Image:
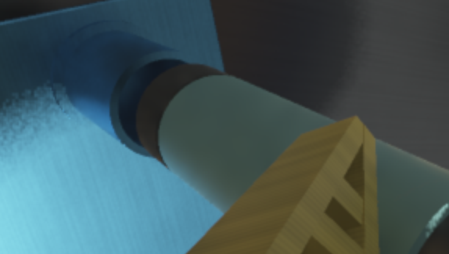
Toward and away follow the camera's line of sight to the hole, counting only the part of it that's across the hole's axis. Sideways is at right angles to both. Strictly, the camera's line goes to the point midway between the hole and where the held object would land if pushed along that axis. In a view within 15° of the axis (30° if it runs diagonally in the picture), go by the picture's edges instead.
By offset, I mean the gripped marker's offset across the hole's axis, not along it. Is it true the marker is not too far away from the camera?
Yes
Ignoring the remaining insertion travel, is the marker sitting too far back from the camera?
No.
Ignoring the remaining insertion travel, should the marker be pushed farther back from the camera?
Yes.
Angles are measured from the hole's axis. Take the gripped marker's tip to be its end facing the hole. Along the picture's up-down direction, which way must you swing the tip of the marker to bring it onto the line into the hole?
Downward
